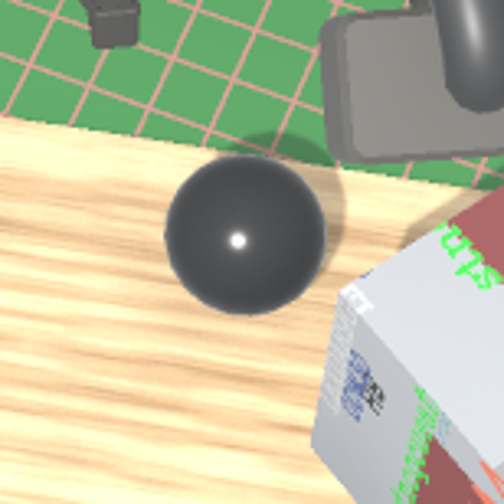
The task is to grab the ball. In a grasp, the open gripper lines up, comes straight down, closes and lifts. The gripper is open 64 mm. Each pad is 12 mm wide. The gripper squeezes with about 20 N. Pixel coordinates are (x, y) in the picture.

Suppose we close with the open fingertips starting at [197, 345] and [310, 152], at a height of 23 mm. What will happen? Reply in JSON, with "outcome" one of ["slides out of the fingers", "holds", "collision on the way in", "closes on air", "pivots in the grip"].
{"outcome": "holds"}
